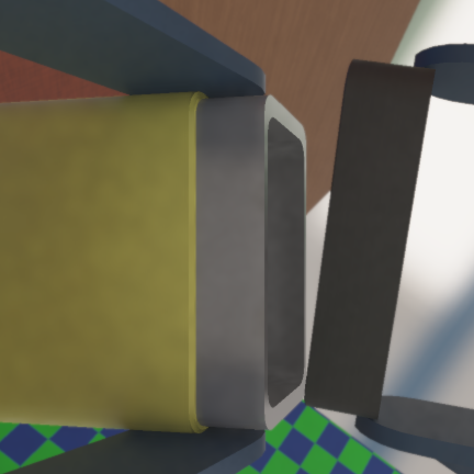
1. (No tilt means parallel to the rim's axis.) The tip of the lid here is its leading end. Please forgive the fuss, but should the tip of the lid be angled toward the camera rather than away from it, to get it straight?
No
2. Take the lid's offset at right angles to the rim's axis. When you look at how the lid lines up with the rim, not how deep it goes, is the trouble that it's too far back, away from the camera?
Yes
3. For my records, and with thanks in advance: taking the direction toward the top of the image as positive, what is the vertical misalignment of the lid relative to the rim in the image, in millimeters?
+5.0 mm
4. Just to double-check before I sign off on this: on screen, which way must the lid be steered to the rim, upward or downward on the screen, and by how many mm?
Downward, 5.0 mm
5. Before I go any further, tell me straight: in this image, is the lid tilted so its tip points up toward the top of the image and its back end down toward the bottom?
Yes
